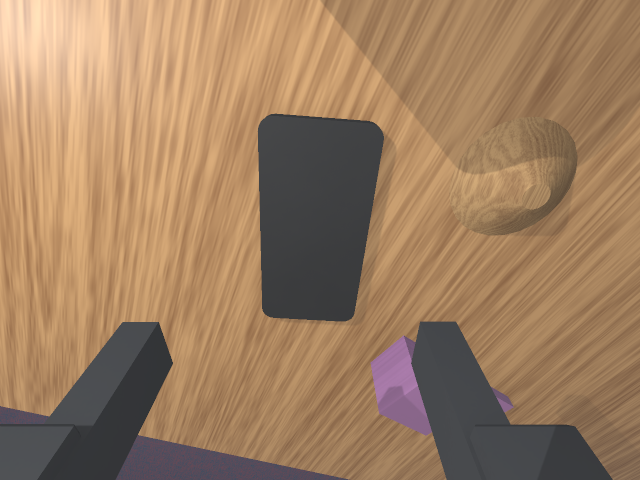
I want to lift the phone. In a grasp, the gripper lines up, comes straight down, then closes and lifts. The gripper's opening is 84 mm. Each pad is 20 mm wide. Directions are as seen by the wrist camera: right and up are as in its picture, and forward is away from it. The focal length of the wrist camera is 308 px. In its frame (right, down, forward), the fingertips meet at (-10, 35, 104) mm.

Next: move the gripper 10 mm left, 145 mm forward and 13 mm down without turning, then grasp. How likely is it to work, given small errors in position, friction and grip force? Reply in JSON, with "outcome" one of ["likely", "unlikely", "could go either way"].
{"outcome": "unlikely"}

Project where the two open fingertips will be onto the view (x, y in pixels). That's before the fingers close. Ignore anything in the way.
(243, 298) and (347, 298)

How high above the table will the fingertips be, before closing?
7 mm

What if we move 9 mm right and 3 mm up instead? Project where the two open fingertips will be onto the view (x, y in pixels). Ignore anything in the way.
(193, 332) and (441, 332)

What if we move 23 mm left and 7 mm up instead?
(99, 322) and (347, 322)
